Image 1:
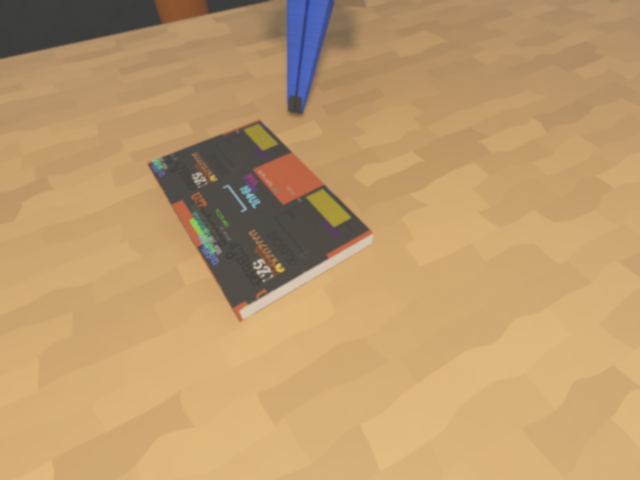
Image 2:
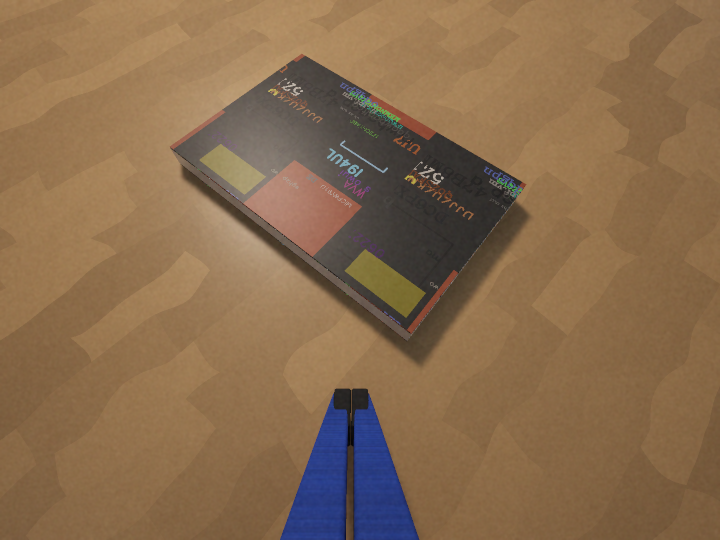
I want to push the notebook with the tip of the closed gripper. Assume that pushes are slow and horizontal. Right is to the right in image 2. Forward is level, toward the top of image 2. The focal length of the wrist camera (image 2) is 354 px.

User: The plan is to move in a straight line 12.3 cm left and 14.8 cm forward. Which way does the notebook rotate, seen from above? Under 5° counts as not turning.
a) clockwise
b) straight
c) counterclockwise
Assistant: b

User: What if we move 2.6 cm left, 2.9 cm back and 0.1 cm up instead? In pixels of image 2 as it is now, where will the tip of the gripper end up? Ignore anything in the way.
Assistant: (267, 492)

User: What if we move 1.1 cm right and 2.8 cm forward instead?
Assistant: (379, 322)

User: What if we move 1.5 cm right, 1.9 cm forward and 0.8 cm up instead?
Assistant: (394, 340)

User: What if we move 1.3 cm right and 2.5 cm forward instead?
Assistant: (384, 330)
